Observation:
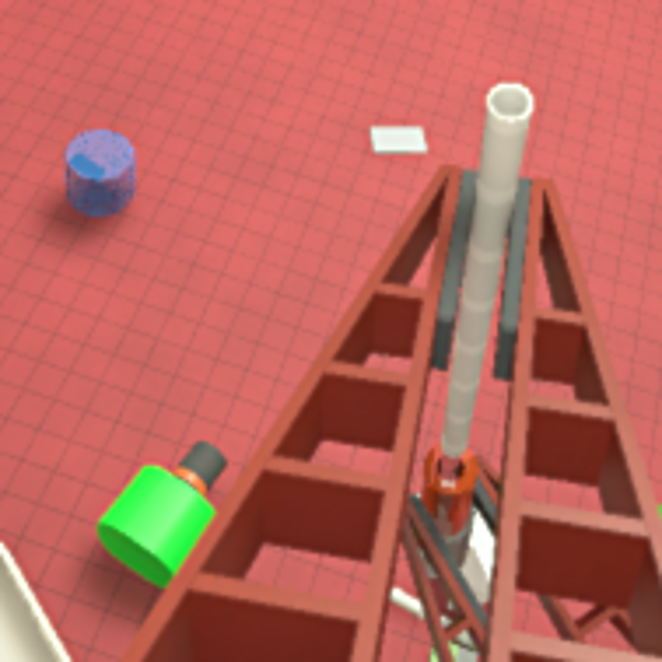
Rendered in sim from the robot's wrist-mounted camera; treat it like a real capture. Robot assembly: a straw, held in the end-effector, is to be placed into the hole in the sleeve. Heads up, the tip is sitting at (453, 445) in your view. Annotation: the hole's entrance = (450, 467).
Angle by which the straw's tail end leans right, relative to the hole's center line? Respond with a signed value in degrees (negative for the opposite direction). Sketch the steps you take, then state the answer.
Tip at (453, 445)
50 mm back along its center line: (469, 352)
If it were straight, that would be at (467, 349)
The difference has a component of 2.0 px right
At about 5.63 px/mm, that's 2.0 / 5.63 = 0.4 mm
Its tail end leans asin(0.4 / 50) = 0° that way
Answer: 0
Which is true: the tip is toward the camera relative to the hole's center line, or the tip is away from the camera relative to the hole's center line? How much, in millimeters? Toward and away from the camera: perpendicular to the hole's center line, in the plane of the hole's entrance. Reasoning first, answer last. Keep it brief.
Tip at (453, 445), hole at (450, 467)
Gap along the axis ≈ 1.8 mm
Pushed straight in, it lands at (453, 448)
Its miss has a component of 20.0 px away from the camera
Scale that way ≈ 4.62 px/mm
Offset = 20.0 / 4.62 = 4.3 mm
Answer: away, 4.3 mm
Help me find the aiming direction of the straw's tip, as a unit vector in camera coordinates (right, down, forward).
[0.00, 0.59, 0.81]
